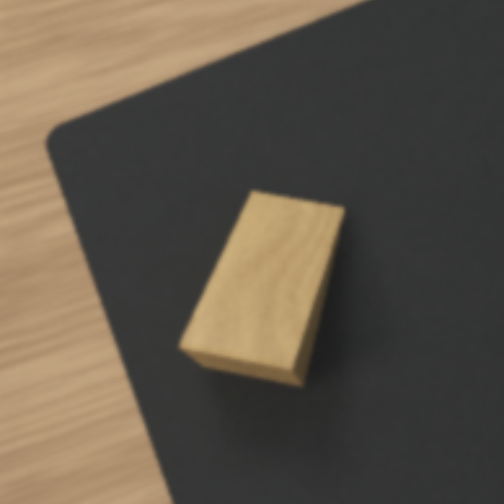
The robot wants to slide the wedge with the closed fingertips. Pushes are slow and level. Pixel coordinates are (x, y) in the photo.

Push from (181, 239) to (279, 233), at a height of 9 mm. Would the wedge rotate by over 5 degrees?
Yes
